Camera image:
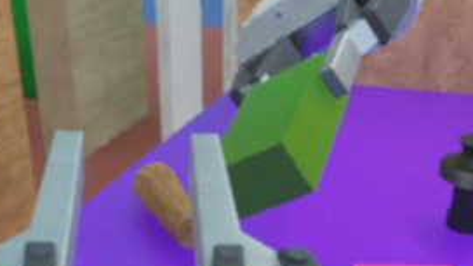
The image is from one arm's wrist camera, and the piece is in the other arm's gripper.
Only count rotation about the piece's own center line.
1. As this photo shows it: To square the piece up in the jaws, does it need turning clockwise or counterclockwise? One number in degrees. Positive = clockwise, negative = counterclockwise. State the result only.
-3.4
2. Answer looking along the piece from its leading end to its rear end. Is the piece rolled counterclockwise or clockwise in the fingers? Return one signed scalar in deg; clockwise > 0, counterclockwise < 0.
3.4
